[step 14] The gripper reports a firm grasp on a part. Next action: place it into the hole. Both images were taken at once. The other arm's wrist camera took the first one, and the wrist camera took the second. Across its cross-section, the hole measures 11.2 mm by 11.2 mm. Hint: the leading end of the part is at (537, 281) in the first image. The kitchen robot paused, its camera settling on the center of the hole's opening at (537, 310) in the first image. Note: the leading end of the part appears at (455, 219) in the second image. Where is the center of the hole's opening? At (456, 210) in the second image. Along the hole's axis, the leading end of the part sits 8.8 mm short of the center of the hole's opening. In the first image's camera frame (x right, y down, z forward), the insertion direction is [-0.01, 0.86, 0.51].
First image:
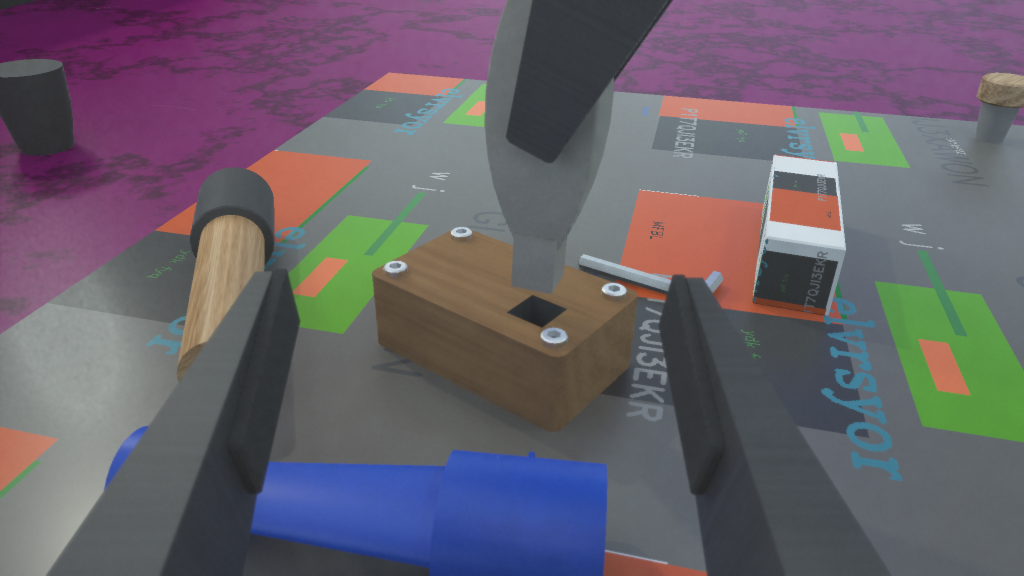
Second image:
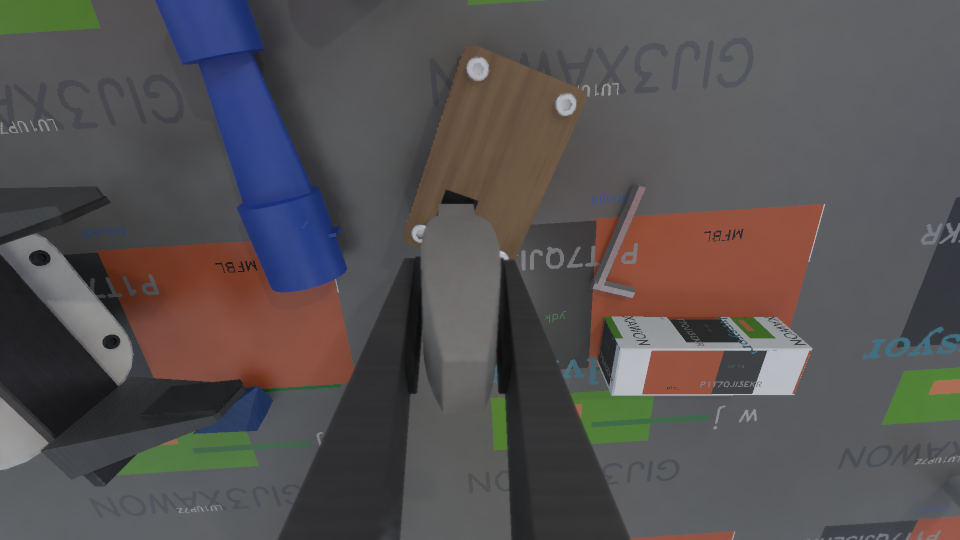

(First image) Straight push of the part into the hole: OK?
No. Roll the part 19° clockwise, as seen from its back end. Then guide it straight in.
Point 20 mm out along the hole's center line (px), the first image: (539, 241)
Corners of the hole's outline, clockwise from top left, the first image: (506, 312), (532, 294), (567, 309), (542, 327)
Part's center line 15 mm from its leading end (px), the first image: (541, 226)
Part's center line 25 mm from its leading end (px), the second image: (457, 253)
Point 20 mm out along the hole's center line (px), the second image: (455, 233)
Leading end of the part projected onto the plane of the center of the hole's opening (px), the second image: (456, 210)
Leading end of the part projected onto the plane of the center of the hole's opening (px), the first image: (536, 310)
